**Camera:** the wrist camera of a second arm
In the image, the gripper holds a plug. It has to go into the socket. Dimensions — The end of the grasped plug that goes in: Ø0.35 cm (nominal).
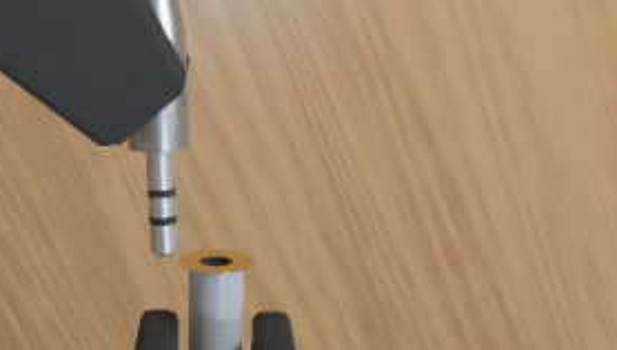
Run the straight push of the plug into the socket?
Not yet. Swing the plug's rear end 3.2° right, pivoting on its leading end. Move the plug 6 mm right and 2 mm closer to the camera. Then push it straight in.

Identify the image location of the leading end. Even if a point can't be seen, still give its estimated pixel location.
(164, 254)

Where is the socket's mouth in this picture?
(215, 261)

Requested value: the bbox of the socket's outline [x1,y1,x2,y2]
[199, 256, 232, 266]

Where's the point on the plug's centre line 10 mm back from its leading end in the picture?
(160, 177)

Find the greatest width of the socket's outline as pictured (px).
33

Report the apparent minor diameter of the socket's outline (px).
10

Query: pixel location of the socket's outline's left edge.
(199, 261)

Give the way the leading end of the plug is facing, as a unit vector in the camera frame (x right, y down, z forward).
[0.05, 1.00, 0.09]

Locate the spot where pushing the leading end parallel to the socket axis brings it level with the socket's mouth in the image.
(164, 256)

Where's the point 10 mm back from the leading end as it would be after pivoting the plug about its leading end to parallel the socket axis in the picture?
(165, 177)

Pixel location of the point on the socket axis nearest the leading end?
(215, 259)
